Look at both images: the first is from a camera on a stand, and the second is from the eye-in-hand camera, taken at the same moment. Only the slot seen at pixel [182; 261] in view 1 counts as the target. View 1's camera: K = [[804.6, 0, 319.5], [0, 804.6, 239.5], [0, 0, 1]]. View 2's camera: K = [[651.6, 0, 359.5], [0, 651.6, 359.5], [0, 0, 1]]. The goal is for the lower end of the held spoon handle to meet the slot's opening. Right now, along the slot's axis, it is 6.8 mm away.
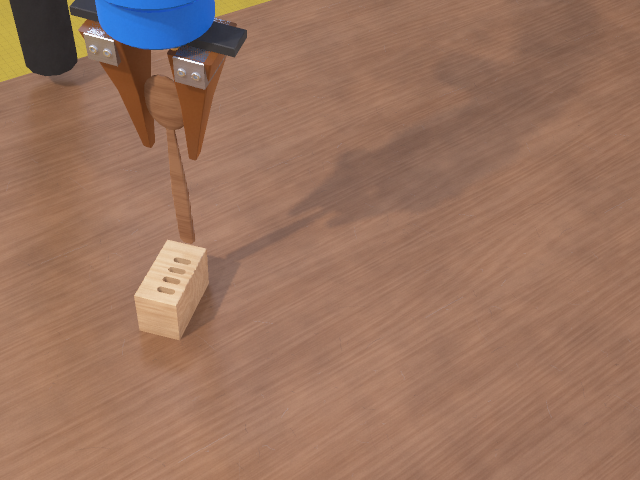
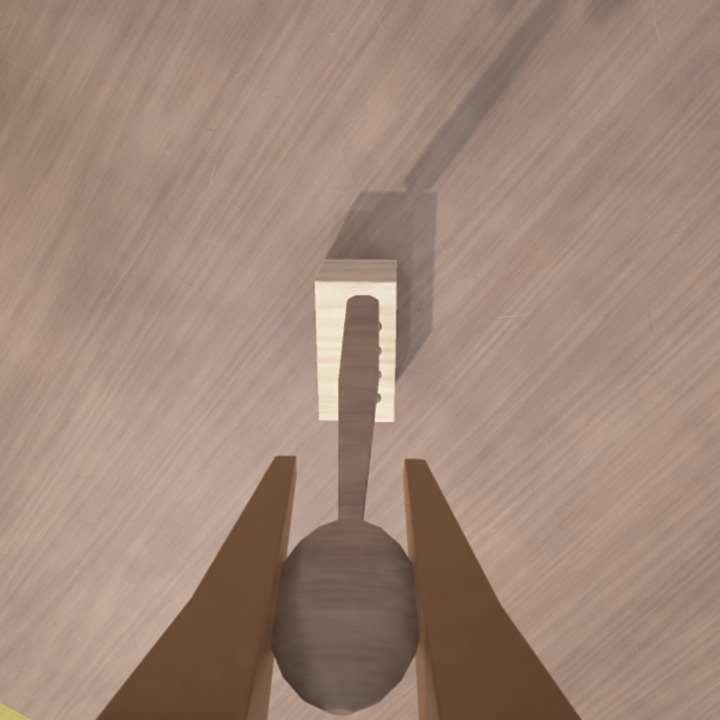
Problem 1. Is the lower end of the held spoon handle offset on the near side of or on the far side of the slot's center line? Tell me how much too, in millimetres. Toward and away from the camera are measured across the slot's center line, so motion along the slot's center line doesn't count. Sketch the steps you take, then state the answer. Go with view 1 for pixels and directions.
View 1: leading end at (188, 241), slot at (182, 261)
View 2: leading end at (363, 298), slot at (365, 326)
Let g be the gap along the axis, d the offset away from view 1's camera, and s the offset to the right in view 1
s ≈ 5.2 mm
In view 1 it looks 13.1 mm out along the axis: 0.7 g + 0.71 d = 13.1
In view 2 it looks -9.9 mm out along the axis: 0.32 g - 0.79 d - 0.52 s = -9.9
Solving: g = 6.7 mm, d = 11.8 mm
So: 11.8 mm to the far side
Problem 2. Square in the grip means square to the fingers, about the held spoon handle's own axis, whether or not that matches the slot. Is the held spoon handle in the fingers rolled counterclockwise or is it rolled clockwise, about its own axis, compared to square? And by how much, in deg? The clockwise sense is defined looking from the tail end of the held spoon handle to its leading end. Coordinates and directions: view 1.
1° counterclockwise
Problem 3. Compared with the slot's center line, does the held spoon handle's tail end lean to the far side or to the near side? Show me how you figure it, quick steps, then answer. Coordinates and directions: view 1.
If it were straight, the held spoon handle would be seen about 46° from end-on
It's seen about 38° from end-on
Its tail end leans 46 - 38 = 8° to the near side, so its leading end points to the far side
So: Near side
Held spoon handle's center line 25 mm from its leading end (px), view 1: (184, 219)
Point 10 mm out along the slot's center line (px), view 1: (181, 250)
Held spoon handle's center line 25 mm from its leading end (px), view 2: (361, 330)
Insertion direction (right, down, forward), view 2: [0.05, -0.36, 0.93]
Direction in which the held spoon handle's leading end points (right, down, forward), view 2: [0.03, -0.50, 0.86]
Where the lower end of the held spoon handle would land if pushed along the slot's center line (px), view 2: (364, 292)
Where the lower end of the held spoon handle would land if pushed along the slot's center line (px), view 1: (188, 248)
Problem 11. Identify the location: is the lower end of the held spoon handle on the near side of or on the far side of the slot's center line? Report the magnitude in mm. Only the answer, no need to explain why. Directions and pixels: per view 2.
12.7 mm to the near side
